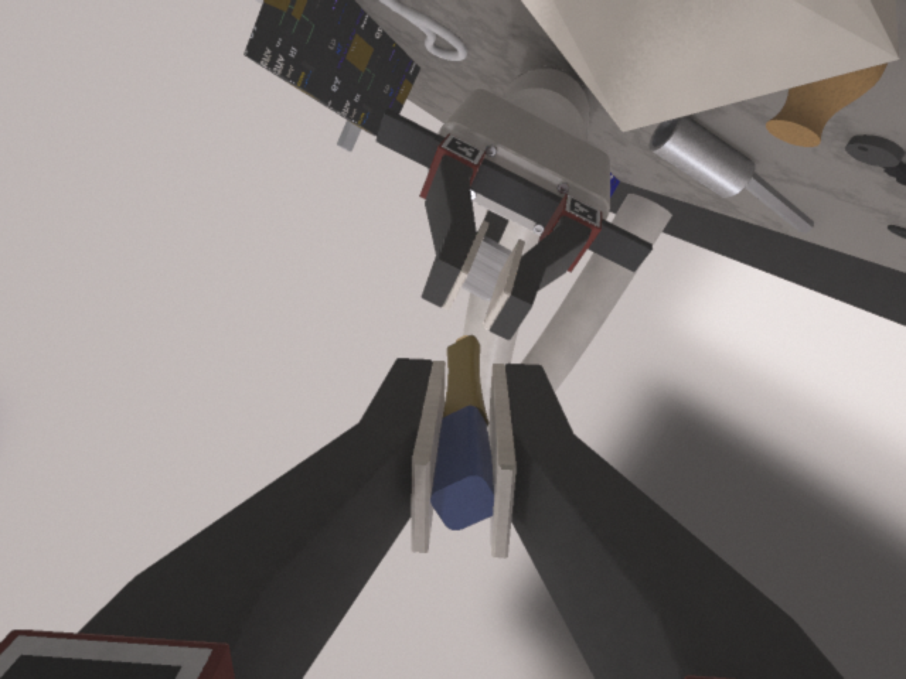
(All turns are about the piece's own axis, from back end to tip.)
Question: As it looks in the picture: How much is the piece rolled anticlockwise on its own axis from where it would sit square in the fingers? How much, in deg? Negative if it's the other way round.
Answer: 31
